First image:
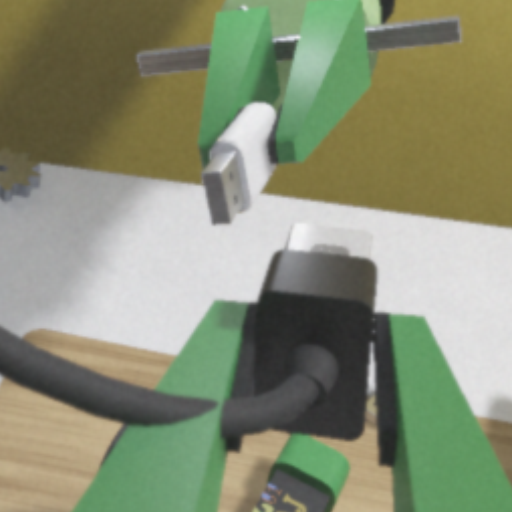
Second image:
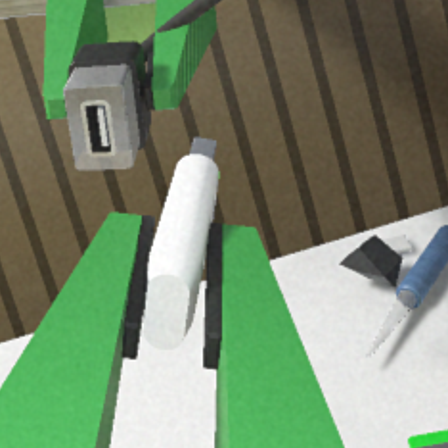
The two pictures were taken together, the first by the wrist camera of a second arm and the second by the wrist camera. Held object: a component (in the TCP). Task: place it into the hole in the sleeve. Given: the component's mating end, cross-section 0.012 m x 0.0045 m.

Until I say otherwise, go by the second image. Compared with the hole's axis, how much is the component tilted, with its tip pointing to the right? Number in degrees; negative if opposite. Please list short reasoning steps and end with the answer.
Tip at [202, 164]
30 mm back along its center line: [181, 249]
If it were straight, that would be at [192, 248]
The difference has a component of 10.5 px to the left
At about 6.05 px/mm, that's 10.5 / 6.05 = 1.7 mm
Its tail end leans asin(1.7 / 30) = 3° that way, so its tip points to the right
=> 3
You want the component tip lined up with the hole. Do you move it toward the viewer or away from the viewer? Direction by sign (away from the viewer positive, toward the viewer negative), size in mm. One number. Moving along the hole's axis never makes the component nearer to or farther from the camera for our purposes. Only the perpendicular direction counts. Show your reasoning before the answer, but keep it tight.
The second image: tip at [202, 164], hole at [98, 129]
The first image: tip at [216, 199], hole at [328, 281]
Let g be the gap along the axis, d the offset away from the second image's camera, and s the offset to the right in the second image
s ≈ 23.6 mm
In the second image it looks -1.1 mm out along the axis: 0.45 g + 0.88 d - 0.12 s = -1.1
In the first image it looks 11.8 mm out along the axis: 0.49 g - 0.78 d - 0.38 s = 11.8
Solving: g = 25.1 mm, d = -10.9 mm
=> 10.9
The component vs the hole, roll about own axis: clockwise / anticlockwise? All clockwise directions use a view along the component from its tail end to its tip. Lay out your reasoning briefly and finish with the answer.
Across its tip, its midline runs from [191, 163] to [213, 166]
Matched to the hole, that would run from [190, 165] to [213, 164]
So it's rolled about 12° clockwise
=> clockwise
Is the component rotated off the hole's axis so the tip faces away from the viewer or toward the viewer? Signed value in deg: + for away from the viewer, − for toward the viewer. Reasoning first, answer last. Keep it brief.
If it were straight, the component would be seen about 28° from end-on
It's seen about 29° from end-on
Its tail end leans 29 - 28 = 1° away from the viewer, so its tip points toward the viewer
=> -1
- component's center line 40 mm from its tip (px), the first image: [260, 137]
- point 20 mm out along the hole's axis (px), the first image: [337, 232]
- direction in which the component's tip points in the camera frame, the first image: [-0.24, 0.33, -0.91]
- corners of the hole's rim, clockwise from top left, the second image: [84, 105], [104, 104], [111, 152], [91, 153]
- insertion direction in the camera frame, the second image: [0.16, -0.36, 0.92]
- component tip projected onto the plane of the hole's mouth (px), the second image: [207, 113]
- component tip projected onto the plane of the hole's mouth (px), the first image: [186, 254]
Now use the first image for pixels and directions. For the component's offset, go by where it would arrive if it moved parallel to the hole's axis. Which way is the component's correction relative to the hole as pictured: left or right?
Right
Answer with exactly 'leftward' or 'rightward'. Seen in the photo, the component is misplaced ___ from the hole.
leftward
